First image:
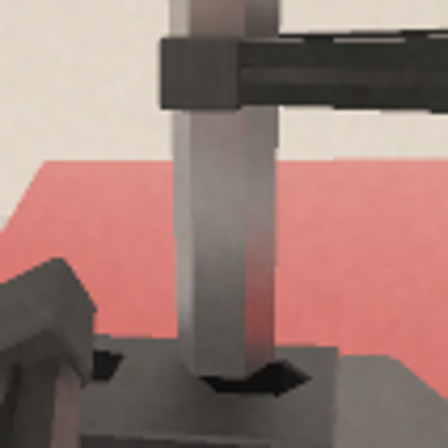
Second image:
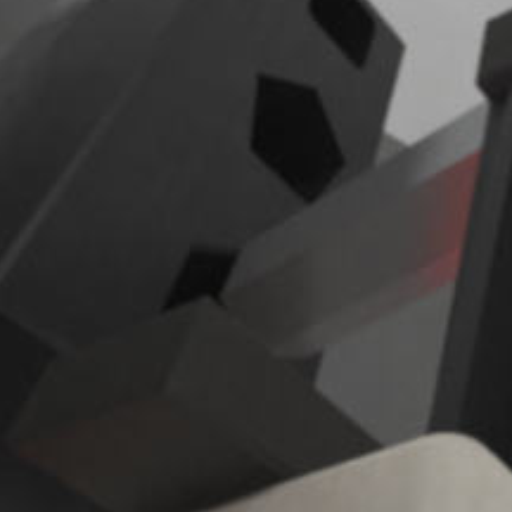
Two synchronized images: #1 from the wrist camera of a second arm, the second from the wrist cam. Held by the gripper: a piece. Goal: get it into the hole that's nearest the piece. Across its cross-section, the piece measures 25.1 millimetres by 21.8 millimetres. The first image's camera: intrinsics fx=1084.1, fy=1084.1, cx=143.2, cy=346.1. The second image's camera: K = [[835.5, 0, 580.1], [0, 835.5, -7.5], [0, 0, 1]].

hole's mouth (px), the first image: (252, 375)
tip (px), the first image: (225, 357)
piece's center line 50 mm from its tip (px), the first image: (224, 170)
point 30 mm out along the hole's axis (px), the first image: (255, 259)
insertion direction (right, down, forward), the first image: [0.01, 0.94, 0.33]
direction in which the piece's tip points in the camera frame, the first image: [0.04, 0.89, 0.45]
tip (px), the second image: (274, 301)
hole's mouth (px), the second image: (226, 315)
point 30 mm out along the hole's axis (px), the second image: (358, 262)
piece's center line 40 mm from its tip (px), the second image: (427, 215)
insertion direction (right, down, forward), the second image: [-0.88, 0.41, 0.25]
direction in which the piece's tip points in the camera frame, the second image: [-0.81, 0.50, 0.31]
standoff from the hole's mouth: 1.6 mm
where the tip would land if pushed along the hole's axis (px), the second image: (268, 303)
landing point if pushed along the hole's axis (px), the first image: (225, 362)
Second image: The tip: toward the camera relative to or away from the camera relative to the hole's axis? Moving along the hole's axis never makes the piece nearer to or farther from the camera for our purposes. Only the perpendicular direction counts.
away
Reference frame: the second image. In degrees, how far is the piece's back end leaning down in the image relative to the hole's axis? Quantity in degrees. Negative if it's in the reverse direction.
-6
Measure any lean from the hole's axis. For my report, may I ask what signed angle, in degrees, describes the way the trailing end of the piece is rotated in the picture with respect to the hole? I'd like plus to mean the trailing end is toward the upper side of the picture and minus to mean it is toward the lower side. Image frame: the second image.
+6°
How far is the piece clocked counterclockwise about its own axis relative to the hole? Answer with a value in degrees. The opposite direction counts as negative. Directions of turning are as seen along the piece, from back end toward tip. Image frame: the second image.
-2
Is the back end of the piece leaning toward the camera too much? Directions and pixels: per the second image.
Yes
